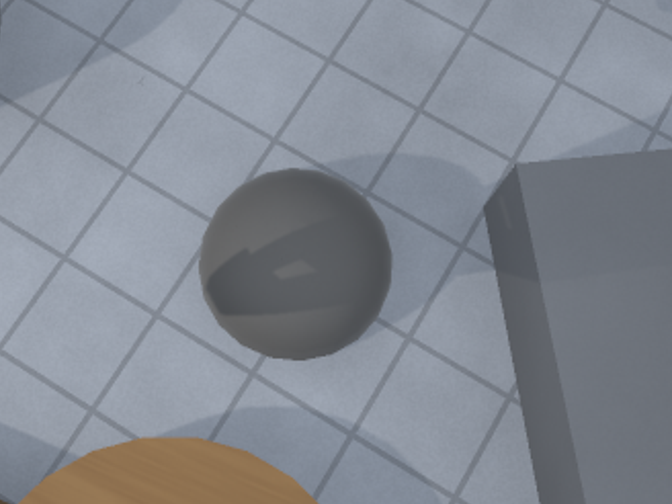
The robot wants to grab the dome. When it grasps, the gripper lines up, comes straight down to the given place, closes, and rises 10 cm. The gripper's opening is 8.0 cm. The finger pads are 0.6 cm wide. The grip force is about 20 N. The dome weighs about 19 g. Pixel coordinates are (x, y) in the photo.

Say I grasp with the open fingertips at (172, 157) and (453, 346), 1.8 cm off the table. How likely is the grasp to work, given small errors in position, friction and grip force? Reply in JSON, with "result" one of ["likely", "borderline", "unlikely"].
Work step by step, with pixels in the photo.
Way in: clear.
The fingers overlap it by 0.7 cm from their tips.
They meet a corner or a slope.
That's too steep for friction to hold.
Answer: {"result": "unlikely"}
